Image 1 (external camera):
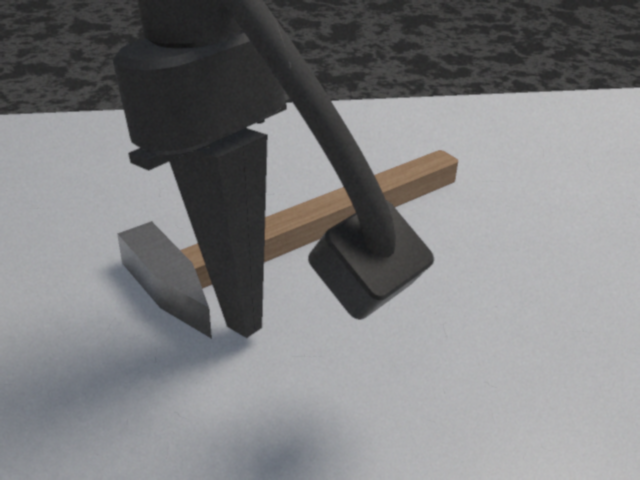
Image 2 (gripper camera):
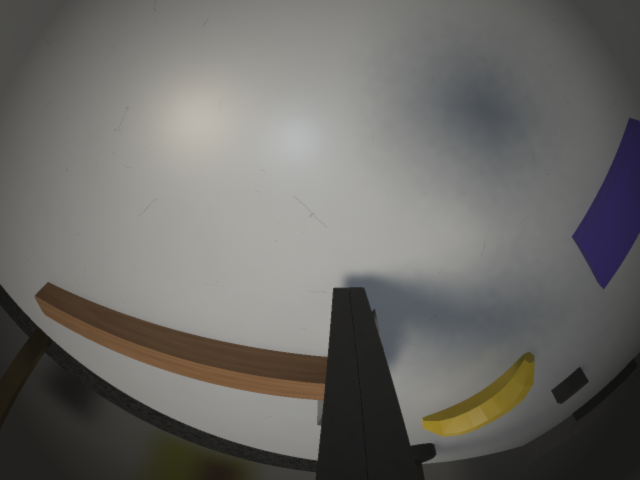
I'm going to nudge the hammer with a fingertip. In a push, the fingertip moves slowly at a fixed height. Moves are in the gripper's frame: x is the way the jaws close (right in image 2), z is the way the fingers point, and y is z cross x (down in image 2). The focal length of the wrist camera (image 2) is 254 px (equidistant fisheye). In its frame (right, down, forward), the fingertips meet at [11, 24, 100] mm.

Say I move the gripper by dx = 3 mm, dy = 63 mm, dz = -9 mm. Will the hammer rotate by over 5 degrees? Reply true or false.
true
